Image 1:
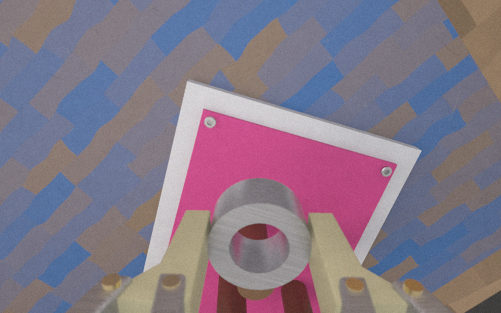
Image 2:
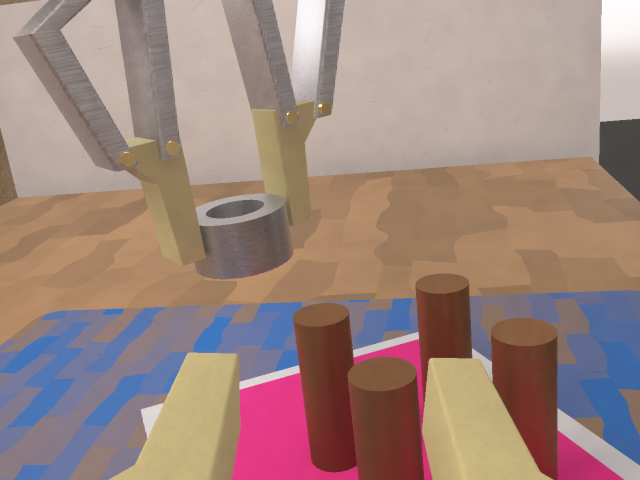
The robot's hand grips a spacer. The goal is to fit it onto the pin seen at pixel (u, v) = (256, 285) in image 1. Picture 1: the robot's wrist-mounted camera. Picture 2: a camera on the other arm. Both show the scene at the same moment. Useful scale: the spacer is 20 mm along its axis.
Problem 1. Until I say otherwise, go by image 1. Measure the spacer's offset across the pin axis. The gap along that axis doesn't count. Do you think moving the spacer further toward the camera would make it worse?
Yes

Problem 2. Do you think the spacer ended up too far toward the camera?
Yes

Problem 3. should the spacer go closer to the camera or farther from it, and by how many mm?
farther from the camera, 43.9 mm

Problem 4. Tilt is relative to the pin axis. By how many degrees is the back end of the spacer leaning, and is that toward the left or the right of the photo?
3°, toward the left.

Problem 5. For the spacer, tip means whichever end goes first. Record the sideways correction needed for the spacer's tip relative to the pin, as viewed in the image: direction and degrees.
Left, 3°

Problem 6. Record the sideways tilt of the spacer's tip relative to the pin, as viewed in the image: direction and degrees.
Right, 3°

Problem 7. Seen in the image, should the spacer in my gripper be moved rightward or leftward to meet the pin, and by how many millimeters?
Leftward, 3.7 mm

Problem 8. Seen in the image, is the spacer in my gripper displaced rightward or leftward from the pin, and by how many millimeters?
Rightward, 3.7 mm
